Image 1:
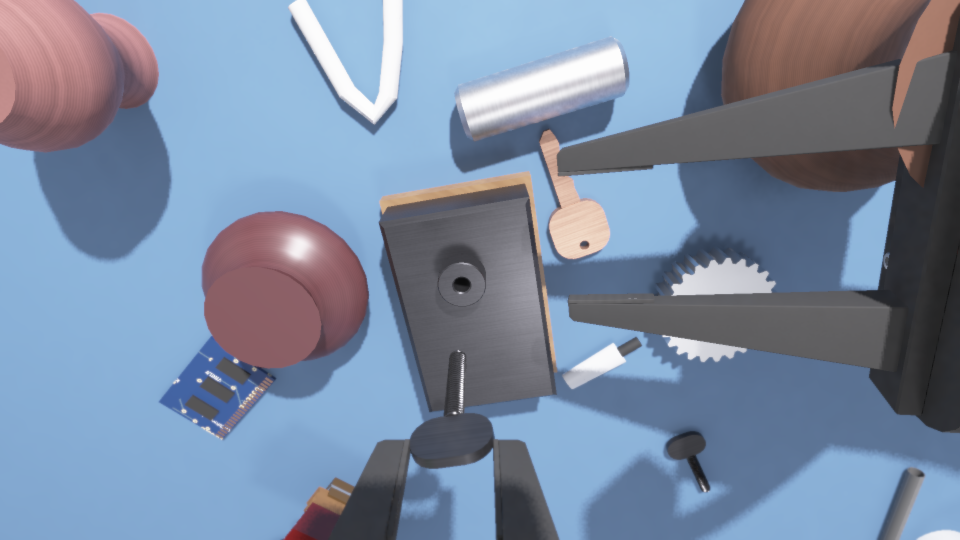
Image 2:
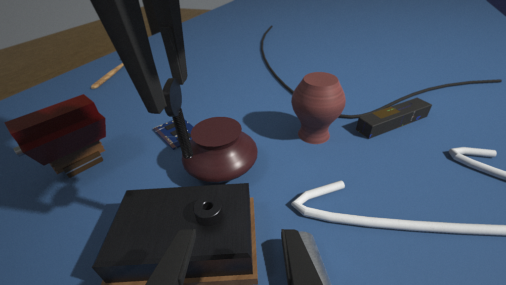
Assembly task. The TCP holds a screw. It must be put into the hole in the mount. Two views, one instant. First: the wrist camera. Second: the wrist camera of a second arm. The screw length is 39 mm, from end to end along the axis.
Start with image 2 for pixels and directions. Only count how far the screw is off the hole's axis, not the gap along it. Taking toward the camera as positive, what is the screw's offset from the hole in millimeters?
-1.5 mm
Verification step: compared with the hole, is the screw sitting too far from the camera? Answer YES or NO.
YES
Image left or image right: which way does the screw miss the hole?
Image left
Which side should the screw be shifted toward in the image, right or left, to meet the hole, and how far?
Right, 3.4 mm
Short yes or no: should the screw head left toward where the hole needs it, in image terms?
No
